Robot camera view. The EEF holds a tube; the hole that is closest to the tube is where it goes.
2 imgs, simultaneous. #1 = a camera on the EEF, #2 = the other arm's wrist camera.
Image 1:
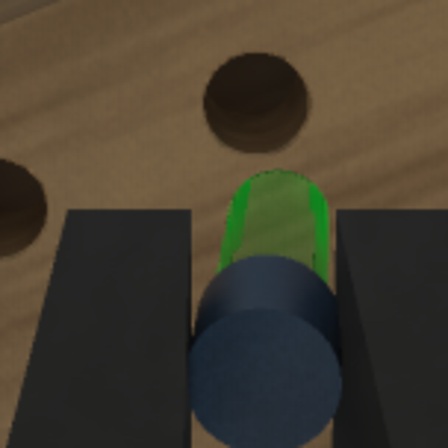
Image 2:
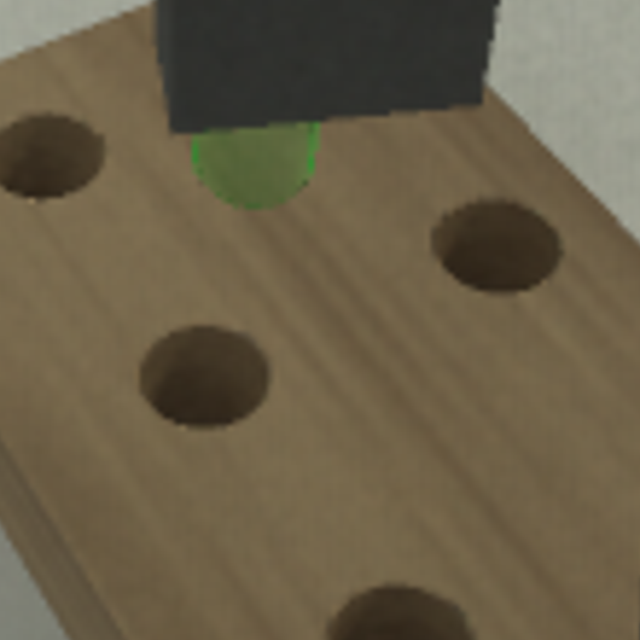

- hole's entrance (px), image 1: (256, 104)
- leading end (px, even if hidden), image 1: (279, 215)
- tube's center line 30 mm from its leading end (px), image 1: (266, 343)
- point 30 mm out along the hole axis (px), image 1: (275, 190)
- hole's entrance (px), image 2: (203, 373)
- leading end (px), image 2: (253, 165)
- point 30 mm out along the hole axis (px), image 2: (207, 142)
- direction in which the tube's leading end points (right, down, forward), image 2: [0.04, 0.58, 0.82]
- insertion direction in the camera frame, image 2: [0.05, 0.66, 0.75]
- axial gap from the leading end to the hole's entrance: 26.1 mm
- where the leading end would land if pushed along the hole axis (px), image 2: (244, 363)
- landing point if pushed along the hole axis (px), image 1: (262, 137)
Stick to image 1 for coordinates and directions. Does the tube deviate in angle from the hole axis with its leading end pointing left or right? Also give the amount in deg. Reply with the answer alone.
right, 6 degrees
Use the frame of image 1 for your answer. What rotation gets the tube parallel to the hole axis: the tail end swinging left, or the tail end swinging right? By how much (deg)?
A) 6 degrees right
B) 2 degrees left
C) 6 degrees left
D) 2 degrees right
A
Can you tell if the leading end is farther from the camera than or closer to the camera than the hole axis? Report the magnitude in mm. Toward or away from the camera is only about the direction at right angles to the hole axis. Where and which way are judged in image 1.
farther, 3.9 mm
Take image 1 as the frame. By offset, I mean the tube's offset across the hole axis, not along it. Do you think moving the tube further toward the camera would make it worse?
No
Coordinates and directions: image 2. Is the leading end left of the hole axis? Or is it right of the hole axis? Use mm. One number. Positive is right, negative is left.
3.7
